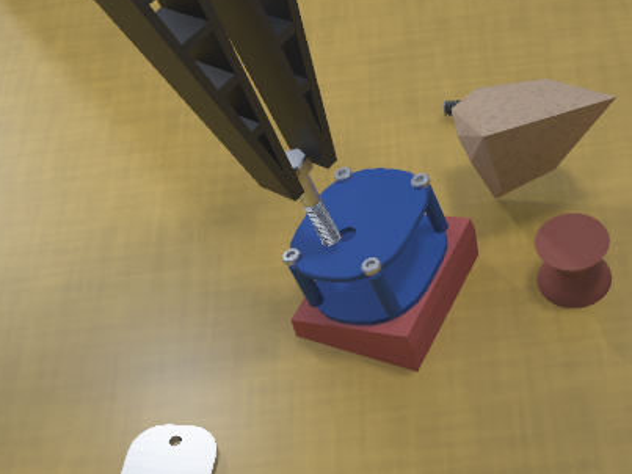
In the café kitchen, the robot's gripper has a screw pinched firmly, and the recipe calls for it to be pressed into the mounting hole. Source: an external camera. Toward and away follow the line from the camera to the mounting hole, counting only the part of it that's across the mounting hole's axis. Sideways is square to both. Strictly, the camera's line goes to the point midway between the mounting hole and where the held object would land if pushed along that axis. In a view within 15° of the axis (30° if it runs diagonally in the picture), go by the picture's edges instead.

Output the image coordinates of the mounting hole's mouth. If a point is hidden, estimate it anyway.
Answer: [346, 234]
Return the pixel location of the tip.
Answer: [331, 239]
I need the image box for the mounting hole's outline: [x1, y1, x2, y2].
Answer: [336, 227, 355, 242]
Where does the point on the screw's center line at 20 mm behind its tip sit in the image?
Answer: [307, 192]
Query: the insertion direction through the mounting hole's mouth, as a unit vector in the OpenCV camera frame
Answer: [0.30, 0.69, 0.66]
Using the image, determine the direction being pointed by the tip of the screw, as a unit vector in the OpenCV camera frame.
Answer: [0.30, 0.69, 0.66]
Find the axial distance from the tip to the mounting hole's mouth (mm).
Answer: 3.0
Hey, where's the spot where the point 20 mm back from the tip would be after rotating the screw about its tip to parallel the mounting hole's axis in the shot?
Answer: [307, 192]
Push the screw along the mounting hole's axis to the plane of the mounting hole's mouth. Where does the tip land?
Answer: [335, 246]
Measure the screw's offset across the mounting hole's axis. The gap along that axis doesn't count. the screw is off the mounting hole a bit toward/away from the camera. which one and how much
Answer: toward, 2.6 mm
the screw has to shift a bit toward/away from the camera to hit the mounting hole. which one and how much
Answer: away, 2.6 mm
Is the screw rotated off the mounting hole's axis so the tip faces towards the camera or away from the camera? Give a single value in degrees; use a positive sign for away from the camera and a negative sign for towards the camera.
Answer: 0
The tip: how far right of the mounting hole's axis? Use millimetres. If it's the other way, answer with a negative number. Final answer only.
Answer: -4.6
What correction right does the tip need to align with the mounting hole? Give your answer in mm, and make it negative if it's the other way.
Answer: 4.6
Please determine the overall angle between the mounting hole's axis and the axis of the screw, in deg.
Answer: 0
